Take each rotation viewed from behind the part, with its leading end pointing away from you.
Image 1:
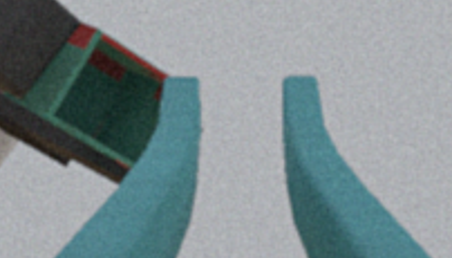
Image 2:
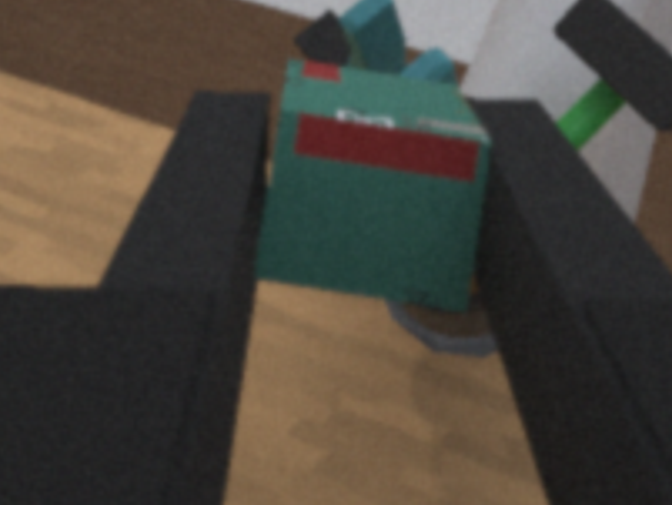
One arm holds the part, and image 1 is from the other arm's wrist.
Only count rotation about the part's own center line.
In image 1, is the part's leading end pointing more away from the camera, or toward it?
toward

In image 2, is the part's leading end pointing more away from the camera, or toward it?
away

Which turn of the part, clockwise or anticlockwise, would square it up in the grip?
anticlockwise

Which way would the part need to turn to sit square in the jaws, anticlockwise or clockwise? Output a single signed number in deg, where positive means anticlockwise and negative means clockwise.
7
